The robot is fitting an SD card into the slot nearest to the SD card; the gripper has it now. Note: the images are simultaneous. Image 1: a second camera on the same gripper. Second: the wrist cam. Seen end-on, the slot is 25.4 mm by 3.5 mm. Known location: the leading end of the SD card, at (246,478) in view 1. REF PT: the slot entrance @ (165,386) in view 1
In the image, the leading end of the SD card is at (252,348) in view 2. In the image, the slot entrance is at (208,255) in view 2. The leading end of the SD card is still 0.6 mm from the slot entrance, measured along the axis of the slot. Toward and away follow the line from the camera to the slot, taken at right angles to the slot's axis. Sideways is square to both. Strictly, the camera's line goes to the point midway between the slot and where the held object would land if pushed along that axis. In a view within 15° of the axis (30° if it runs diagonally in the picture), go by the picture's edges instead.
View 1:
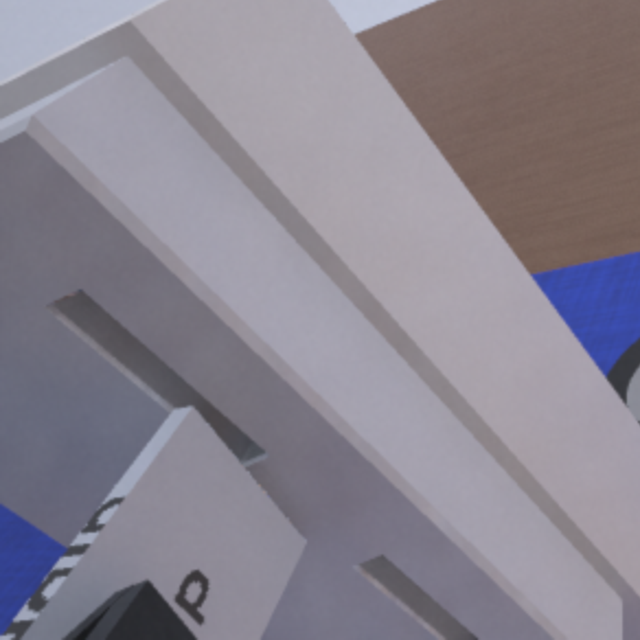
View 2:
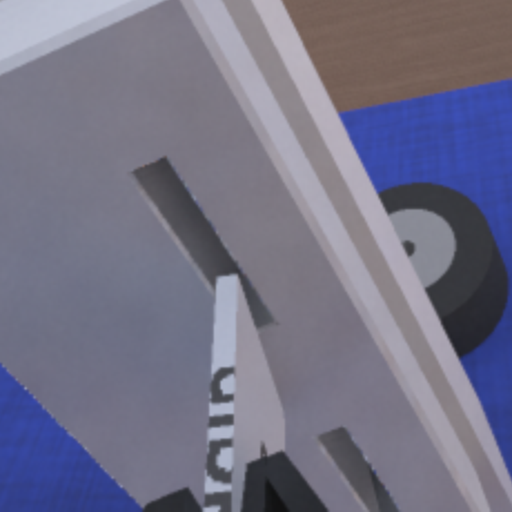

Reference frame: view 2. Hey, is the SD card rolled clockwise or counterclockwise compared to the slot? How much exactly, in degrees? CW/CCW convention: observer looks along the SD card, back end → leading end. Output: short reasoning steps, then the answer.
Across its leading end, its midline runs from (243,349) to (262,347)
Matched to the slot, that would run from (243,350) to (261,345)
So it's rolled about 12° clockwise
Final answer: clockwise, 12°

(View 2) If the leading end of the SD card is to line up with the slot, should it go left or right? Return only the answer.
left

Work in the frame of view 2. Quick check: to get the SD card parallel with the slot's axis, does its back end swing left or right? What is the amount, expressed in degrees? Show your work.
Leading end at (252,348)
10 mm back along its center line: (252,445)
If it were straight, that would be at (264,441)
The difference has a component of 12.7 px left
At about 10.54 px/mm, that's 12.7 / 10.54 = 1.2 mm
Its back end leans asin(1.2 / 10) = 7° that way, so its leading end points right
Final answer: right, 7°

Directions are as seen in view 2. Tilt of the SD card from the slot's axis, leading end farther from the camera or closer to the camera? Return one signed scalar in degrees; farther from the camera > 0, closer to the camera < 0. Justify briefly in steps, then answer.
If it were straight, the SD card would be seen about 53° from end-on
It's seen about 56° from end-on
Its back end leans 56 - 53 = 3° farther from the camera, so its leading end points closer to the camera
Final answer: -3

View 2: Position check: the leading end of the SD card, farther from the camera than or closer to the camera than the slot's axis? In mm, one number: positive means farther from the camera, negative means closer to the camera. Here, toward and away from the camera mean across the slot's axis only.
+13.8

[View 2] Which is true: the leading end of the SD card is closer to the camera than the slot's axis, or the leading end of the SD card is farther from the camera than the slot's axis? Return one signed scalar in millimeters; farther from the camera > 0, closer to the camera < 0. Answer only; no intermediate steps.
+13.8
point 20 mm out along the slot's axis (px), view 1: (19,591)
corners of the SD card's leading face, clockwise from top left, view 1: (175,407), (194,404), (307,540), (291,542)
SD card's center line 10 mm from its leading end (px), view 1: (188,575)
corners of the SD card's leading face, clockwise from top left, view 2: (216,275), (237,272), (284,411), (266,413)
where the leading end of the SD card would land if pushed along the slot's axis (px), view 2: (252,343)
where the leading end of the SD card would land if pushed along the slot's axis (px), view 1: (248,473)

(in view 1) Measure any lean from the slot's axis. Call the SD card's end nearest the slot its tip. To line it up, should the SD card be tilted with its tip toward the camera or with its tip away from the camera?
Tilt it 7° with its tip away from the camera.

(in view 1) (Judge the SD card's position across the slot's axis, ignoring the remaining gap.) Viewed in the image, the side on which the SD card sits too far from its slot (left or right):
Right

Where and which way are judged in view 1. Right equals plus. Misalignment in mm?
11.5 mm
